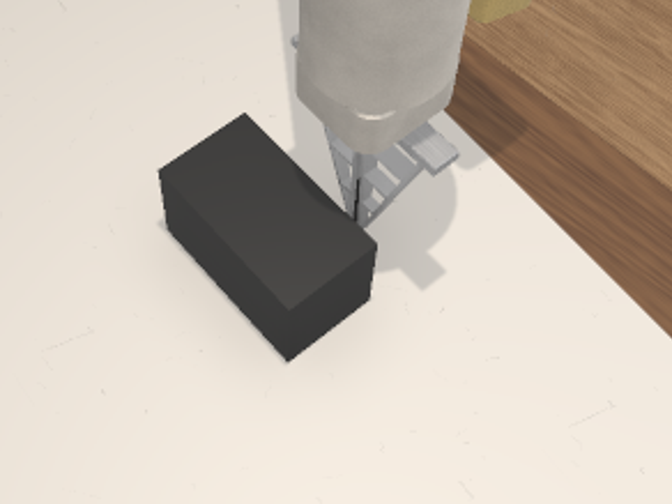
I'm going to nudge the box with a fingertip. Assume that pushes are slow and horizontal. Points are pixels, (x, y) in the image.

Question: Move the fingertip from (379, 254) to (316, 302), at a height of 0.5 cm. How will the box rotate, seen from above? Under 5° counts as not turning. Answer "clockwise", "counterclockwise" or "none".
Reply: clockwise

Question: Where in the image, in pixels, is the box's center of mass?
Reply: (266, 236)

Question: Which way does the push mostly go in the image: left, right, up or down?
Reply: left
